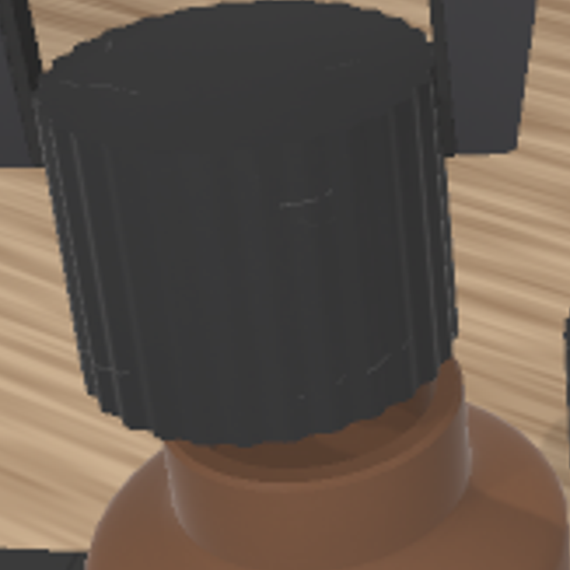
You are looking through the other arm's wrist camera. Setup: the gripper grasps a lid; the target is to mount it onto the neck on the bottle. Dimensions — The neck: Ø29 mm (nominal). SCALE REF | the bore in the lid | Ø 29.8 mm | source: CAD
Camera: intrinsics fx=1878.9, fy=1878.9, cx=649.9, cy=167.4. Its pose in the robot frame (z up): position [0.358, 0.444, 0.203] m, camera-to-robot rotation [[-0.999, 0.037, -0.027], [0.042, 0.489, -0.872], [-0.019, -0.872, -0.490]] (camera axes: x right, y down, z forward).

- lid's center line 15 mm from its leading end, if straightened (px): (253, 203)

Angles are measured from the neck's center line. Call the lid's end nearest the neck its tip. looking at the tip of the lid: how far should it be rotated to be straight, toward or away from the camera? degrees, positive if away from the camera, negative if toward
+3°

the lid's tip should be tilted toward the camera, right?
no

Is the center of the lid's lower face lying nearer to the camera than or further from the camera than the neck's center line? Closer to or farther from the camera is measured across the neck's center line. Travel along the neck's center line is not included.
nearer

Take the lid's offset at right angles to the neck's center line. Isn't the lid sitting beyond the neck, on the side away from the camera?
No

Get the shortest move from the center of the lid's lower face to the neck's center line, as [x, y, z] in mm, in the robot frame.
[-2.7, -1.6, 0.0]

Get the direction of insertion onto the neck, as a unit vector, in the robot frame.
[0.00, 0.00, -1.00]
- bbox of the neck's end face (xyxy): [164, 310, 456, 482]
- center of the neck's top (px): (312, 390)

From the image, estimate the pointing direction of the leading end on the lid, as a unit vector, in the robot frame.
[0.00, 0.06, -1.00]

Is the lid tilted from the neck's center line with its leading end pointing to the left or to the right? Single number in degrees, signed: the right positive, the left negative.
-1
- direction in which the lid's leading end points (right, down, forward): [0.02, 0.90, 0.44]

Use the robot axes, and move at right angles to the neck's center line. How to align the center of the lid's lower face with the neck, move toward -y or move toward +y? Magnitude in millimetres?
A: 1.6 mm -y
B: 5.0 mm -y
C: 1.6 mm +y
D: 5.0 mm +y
A
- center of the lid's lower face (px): (273, 341)
